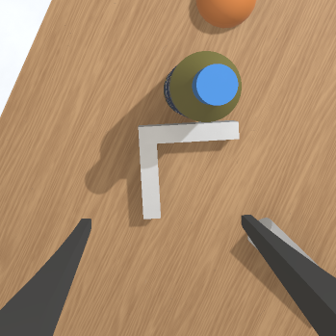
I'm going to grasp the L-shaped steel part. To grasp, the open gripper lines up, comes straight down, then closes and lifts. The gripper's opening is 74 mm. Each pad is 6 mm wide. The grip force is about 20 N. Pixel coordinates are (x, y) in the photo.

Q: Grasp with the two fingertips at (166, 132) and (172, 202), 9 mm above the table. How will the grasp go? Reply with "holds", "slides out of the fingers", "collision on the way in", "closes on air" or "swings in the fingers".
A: collision on the way in
